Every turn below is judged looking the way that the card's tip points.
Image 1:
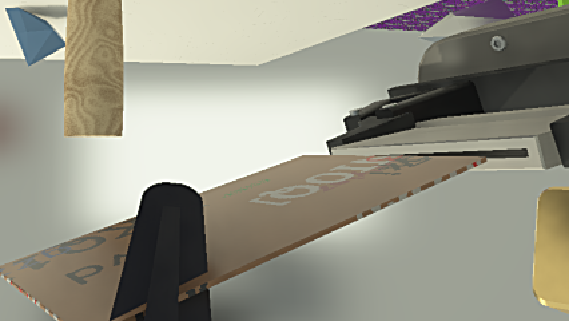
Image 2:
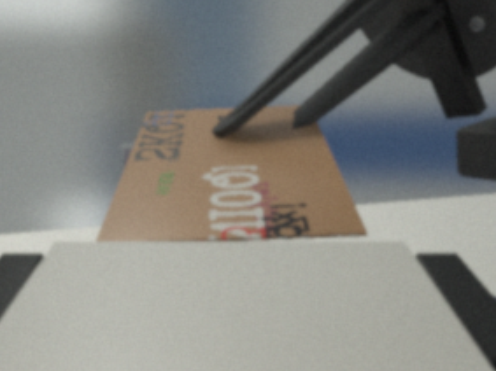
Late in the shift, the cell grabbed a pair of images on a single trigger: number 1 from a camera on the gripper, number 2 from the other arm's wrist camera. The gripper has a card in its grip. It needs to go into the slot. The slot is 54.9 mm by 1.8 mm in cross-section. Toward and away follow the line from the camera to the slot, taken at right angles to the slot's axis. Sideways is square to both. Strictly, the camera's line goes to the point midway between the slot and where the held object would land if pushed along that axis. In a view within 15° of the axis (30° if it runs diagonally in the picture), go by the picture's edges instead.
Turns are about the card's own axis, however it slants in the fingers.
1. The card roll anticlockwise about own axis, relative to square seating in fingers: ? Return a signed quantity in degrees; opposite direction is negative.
30.1
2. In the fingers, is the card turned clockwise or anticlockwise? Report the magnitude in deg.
Anticlockwise, 30.1°
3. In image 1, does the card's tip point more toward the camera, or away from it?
Away
